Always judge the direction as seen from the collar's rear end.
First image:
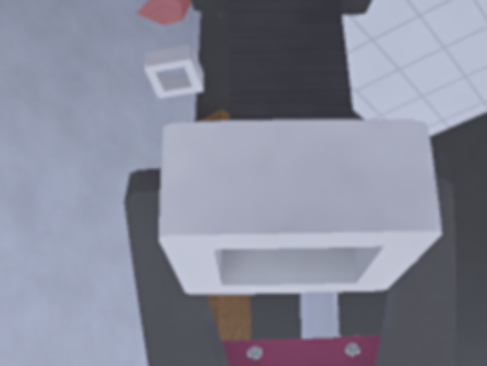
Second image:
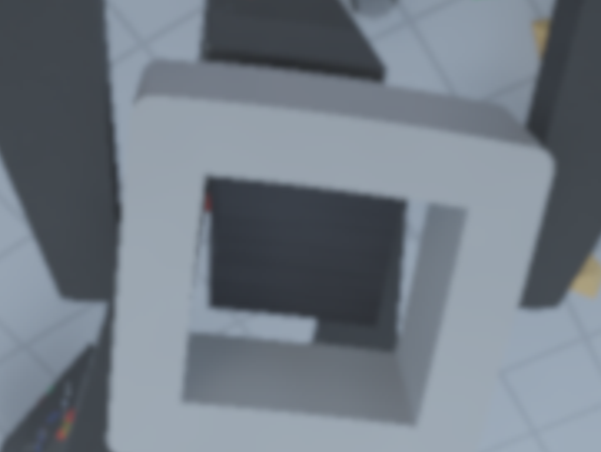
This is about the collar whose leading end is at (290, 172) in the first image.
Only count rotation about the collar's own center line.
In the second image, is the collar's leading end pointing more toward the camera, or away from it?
Away
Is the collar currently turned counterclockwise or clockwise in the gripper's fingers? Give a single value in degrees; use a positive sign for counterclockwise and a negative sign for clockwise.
-6
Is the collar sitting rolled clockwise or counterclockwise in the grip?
Clockwise
